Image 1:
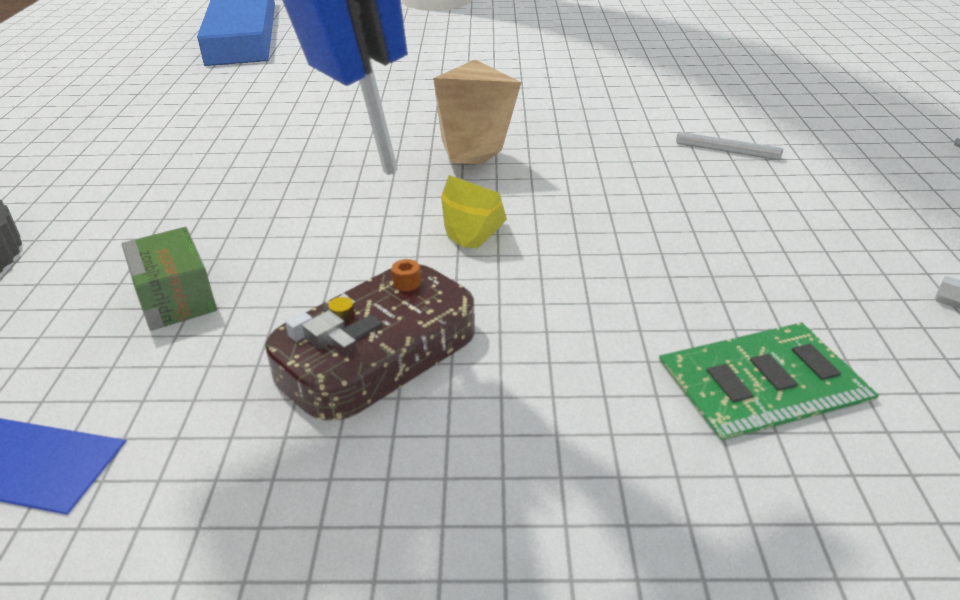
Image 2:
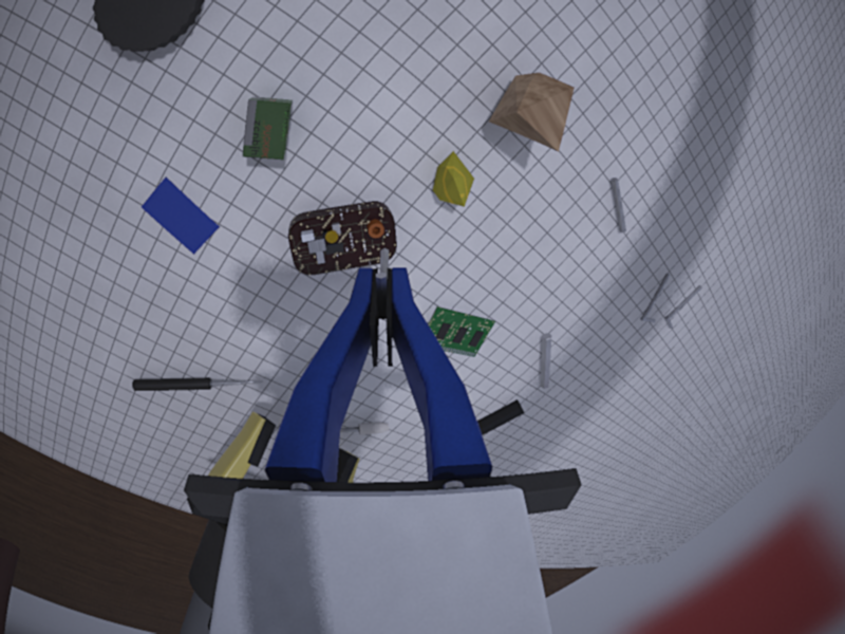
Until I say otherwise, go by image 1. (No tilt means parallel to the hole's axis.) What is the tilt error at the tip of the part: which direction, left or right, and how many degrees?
Right, 7°
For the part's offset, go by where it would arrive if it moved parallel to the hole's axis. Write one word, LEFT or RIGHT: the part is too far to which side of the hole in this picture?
LEFT
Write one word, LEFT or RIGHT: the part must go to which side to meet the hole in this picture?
RIGHT
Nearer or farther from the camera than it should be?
farther
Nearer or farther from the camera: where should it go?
nearer
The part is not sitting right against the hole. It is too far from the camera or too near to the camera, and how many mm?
Too far from the camera, by 1.8 mm.
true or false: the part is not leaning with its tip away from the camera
false
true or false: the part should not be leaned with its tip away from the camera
true
